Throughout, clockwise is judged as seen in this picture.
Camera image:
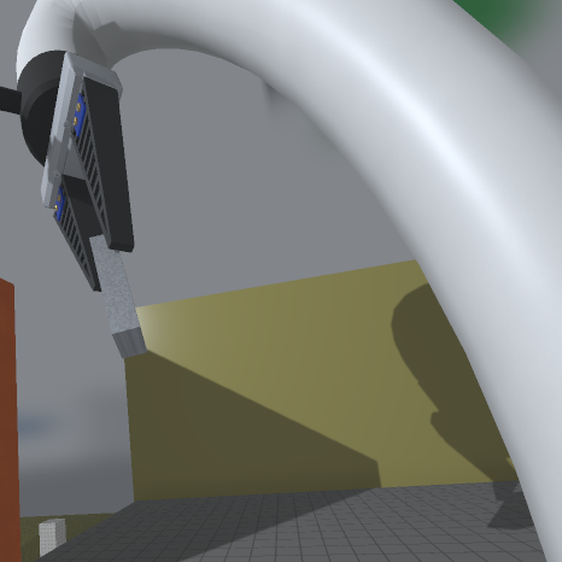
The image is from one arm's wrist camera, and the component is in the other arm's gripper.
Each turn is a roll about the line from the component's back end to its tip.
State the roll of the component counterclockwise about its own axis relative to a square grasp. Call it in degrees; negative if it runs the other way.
30
